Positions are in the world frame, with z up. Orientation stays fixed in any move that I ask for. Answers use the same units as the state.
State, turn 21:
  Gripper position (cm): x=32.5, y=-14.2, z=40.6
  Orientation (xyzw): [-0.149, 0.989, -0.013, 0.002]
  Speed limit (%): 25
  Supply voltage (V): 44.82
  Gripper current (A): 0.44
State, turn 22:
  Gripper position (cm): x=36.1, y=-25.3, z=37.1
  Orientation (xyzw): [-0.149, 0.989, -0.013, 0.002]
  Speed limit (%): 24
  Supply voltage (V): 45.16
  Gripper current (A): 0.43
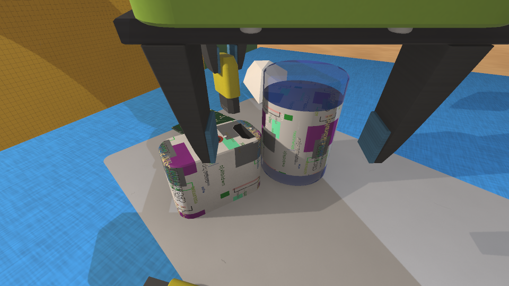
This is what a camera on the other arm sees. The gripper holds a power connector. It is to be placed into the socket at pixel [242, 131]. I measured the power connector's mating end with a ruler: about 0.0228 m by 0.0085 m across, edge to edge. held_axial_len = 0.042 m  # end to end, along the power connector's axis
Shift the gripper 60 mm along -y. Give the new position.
x=36.1, y=-31.3, z=37.1
